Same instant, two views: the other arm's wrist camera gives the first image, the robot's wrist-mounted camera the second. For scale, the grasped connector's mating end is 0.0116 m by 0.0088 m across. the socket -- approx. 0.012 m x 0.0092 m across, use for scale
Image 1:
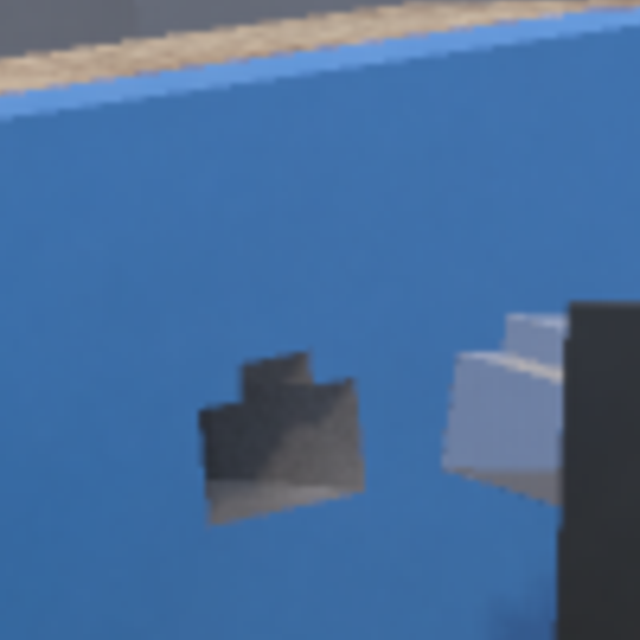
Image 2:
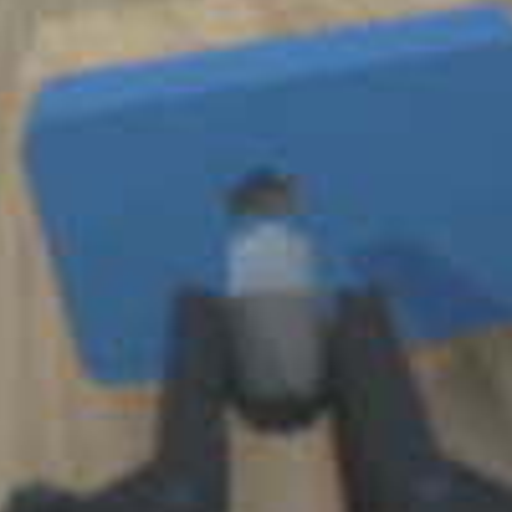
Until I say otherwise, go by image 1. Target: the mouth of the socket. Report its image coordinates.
[283, 450]
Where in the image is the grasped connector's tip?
[524, 410]
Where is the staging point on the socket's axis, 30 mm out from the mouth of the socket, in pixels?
[619, 476]
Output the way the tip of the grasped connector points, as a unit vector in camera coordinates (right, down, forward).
[-0.68, -0.13, 0.72]
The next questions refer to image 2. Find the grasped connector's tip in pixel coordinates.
[268, 251]
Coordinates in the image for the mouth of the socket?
[261, 200]
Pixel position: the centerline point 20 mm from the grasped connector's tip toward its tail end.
[275, 341]
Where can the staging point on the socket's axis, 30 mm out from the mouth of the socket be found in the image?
[273, 296]
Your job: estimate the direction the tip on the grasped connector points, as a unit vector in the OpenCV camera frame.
[0.00, -0.54, 0.84]
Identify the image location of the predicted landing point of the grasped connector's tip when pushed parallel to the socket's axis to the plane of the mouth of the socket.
[260, 183]
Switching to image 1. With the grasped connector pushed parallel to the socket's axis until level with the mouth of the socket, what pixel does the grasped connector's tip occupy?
[281, 395]
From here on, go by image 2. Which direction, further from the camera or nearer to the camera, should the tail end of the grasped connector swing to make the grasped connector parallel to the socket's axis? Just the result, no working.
nearer
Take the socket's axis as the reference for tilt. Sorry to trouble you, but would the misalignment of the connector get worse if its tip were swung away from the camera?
No
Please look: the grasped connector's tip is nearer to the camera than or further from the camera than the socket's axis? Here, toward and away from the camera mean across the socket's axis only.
nearer
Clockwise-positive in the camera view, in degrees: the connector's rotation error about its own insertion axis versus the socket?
10.4°
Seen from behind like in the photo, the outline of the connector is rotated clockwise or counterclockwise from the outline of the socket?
clockwise
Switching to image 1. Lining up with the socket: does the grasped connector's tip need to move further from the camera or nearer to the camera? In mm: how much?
0.5 mm further
